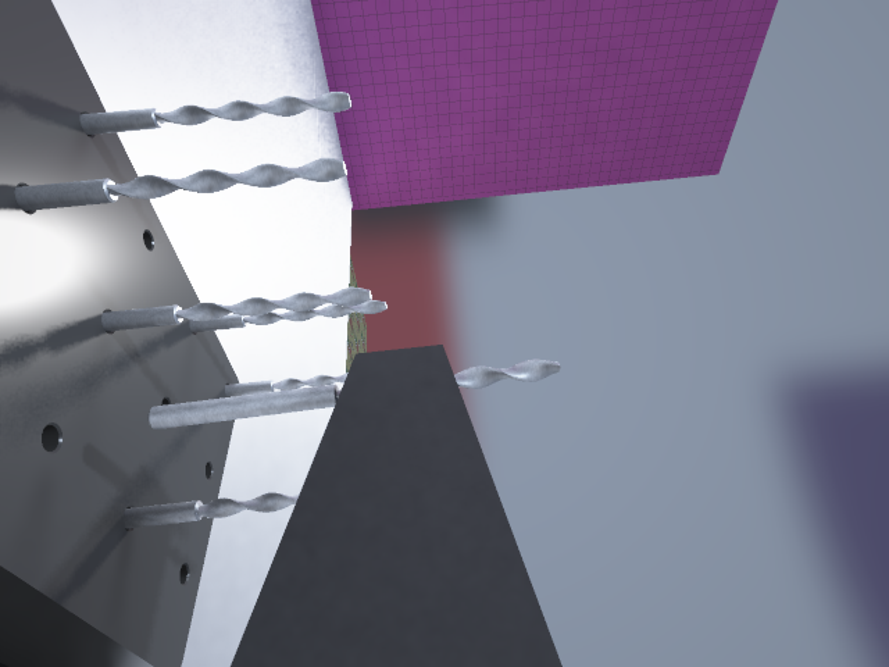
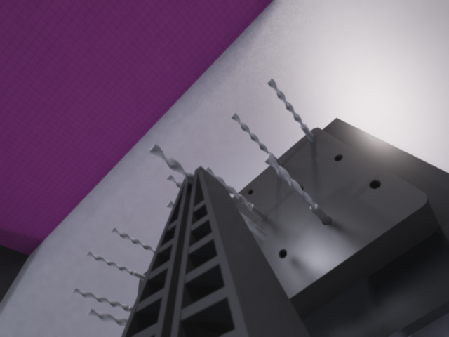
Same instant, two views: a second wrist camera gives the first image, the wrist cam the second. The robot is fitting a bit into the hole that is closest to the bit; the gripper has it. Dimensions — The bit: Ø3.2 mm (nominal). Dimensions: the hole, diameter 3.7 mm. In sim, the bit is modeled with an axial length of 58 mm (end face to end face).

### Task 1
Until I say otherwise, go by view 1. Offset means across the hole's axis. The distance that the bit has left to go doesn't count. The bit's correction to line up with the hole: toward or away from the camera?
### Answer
Toward
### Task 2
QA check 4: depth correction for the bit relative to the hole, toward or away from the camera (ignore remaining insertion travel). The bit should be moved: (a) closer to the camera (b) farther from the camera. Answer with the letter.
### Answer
a
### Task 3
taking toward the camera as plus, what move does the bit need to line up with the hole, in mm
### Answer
+1 mm
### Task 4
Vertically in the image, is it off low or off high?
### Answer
High
